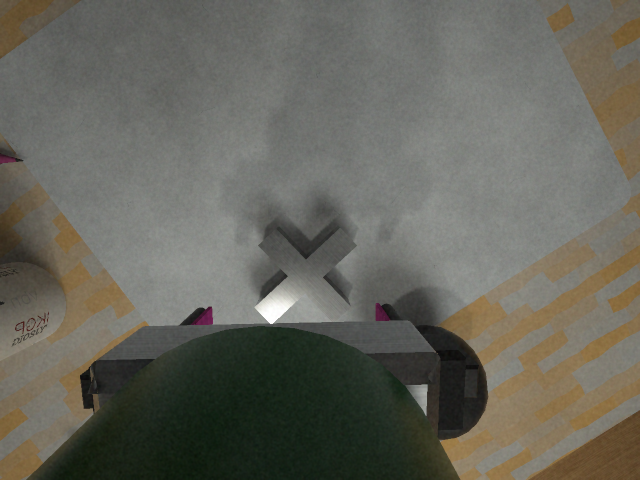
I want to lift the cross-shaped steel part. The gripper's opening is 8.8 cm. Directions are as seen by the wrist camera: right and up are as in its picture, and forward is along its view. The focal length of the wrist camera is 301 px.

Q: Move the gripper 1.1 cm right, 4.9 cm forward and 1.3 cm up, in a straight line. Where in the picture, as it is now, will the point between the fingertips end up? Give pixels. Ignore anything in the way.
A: [316, 277]

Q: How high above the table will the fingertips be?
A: 1.7 cm

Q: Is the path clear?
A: Yes.

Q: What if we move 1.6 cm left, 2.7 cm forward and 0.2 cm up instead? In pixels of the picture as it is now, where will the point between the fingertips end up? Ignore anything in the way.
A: [273, 299]
